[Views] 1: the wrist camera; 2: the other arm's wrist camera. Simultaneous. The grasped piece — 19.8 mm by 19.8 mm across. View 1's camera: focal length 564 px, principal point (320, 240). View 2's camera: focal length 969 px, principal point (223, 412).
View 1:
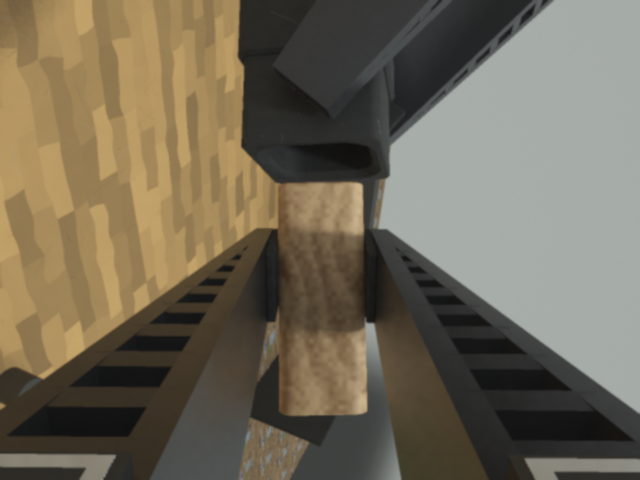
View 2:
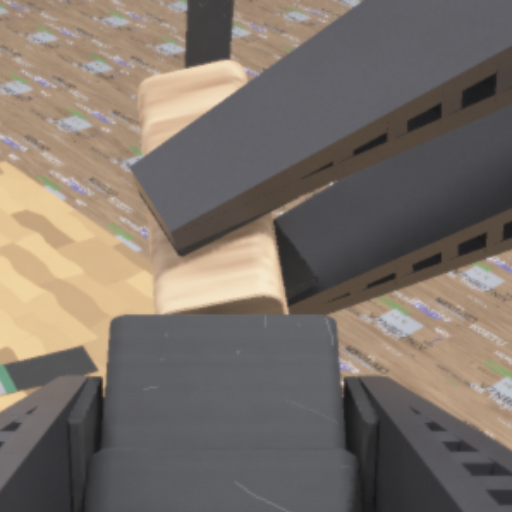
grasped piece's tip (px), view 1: (320, 189)
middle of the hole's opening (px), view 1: (321, 164)
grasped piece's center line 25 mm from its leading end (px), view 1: (321, 291)
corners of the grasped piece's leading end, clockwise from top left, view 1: (276, 182), (363, 181), (357, 195), (282, 196)
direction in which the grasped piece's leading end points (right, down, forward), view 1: [-0.01, -1.00, 0.08]
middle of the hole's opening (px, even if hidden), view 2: (223, 375)
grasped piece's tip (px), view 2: (227, 340)
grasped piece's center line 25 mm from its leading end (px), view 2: (212, 220)
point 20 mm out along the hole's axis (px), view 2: (223, 273)
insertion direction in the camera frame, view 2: [0.00, 0.86, -0.51]
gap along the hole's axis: 7 mm
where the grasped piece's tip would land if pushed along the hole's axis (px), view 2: (227, 376)
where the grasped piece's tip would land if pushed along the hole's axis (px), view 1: (320, 163)
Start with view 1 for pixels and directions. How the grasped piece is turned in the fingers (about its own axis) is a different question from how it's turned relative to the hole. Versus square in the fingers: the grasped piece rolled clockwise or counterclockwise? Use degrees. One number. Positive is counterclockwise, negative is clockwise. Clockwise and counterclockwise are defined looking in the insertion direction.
0
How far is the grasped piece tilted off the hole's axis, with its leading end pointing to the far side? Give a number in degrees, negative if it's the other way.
-6
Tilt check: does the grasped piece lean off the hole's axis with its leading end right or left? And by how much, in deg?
left, 1°
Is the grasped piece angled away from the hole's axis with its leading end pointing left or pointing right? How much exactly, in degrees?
left, 1°
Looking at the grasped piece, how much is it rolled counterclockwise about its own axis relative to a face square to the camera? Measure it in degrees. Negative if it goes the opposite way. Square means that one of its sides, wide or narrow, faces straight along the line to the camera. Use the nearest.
0
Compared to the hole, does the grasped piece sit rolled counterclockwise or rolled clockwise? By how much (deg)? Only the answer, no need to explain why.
clockwise, 11°
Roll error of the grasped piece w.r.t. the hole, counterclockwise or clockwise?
clockwise
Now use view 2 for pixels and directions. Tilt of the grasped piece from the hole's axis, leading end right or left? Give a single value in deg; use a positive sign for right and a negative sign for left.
+6
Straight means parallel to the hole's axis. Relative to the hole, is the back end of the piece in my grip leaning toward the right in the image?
No
